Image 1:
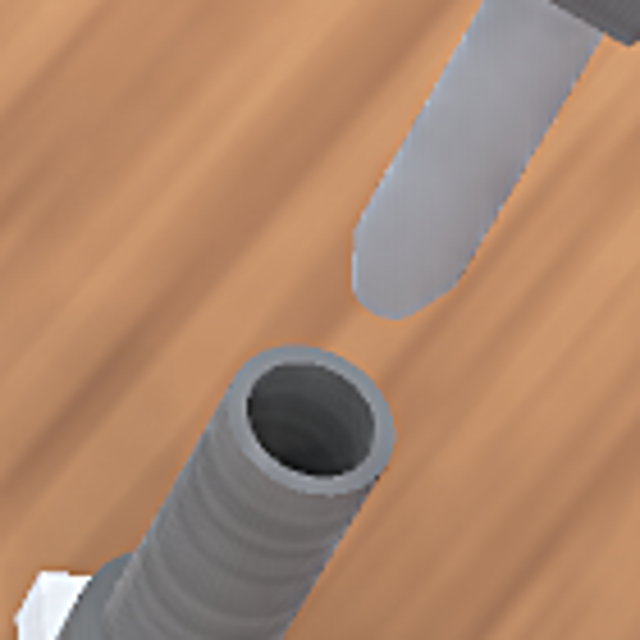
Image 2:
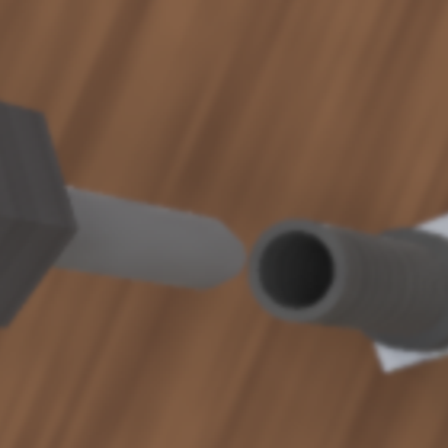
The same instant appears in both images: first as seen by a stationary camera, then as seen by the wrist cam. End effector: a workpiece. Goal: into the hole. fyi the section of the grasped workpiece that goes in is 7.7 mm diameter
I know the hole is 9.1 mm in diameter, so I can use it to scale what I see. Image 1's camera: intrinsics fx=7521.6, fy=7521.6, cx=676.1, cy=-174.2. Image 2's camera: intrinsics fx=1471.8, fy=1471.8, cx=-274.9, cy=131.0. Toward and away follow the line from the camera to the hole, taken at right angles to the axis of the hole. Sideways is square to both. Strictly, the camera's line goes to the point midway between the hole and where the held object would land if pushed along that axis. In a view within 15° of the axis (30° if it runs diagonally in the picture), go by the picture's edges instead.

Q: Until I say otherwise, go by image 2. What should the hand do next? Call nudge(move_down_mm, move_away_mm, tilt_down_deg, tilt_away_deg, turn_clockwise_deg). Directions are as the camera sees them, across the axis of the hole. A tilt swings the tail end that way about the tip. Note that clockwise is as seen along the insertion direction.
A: nudge(0.0, 0.0, 0, 0, 0)
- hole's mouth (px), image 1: [311, 419]
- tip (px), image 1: [387, 287]
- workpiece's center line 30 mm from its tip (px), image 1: [537, 29]
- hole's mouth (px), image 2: [295, 269]
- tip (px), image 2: [224, 256]
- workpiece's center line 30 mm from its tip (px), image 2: [64, 227]
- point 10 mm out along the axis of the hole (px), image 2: [253, 262]
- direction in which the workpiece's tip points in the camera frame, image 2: [0.73, 0.15, 0.67]
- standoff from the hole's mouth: 16.4 mm
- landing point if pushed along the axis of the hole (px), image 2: [295, 269]
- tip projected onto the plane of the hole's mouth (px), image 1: [310, 419]

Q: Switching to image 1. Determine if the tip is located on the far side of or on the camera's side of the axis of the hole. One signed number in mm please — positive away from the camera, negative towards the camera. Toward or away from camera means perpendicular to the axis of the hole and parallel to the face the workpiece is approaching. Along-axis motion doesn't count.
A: 0.0
